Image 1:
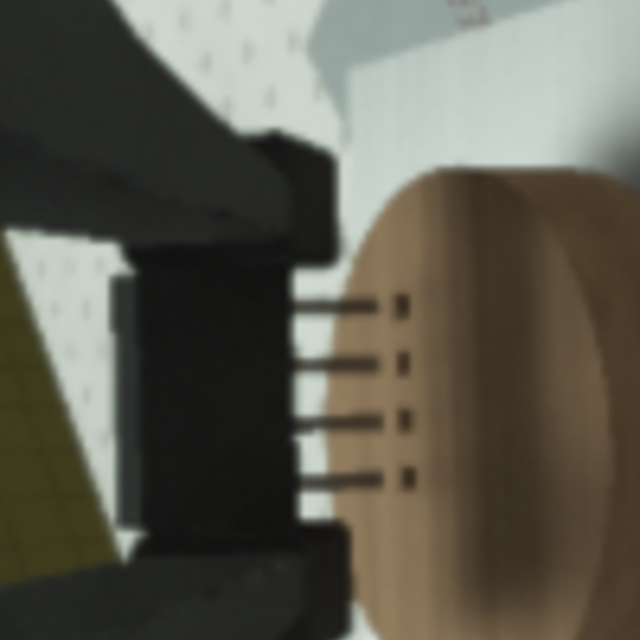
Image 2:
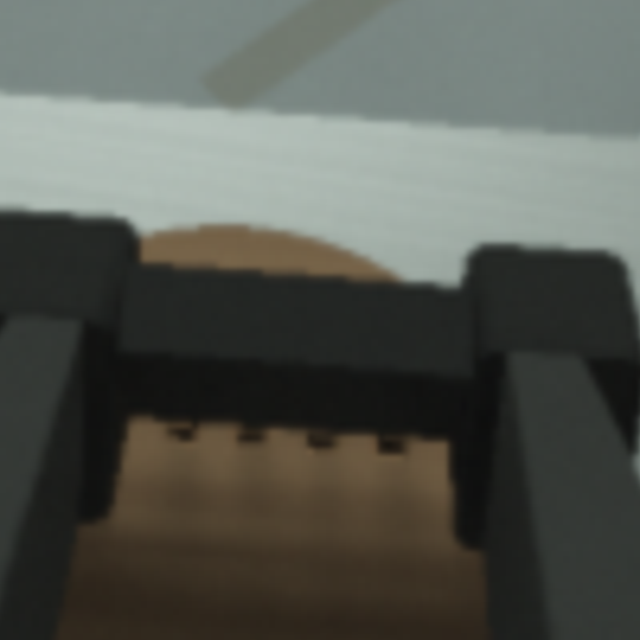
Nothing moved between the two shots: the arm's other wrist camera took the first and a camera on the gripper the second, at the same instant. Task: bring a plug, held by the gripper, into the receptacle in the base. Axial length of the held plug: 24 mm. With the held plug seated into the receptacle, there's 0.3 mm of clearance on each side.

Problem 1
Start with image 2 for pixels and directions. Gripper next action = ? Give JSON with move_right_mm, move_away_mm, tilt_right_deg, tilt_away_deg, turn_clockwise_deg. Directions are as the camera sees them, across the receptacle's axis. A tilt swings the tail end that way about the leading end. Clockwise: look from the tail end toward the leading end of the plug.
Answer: {"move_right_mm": 0.0, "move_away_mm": 0.2, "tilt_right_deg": 0, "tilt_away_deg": 0, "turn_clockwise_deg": 0}
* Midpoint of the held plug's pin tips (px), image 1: [377, 393]
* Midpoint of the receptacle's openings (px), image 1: [404, 392]
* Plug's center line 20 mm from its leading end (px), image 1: [167, 400]
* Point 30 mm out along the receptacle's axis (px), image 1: [83, 404]
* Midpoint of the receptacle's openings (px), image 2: [287, 432]
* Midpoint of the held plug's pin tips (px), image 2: [288, 425]
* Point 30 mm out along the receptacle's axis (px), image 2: [297, 297]
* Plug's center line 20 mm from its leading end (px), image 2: [296, 338]
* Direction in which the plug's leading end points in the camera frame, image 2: [-0.03, 0.33, 0.94]
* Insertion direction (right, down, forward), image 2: [-0.02, 0.33, 0.94]
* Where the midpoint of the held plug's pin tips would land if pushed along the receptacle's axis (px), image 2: [287, 435]
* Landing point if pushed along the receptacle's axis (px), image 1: [405, 392]
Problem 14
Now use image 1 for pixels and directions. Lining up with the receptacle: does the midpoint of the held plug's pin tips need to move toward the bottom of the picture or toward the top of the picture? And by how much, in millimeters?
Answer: 0.0 mm
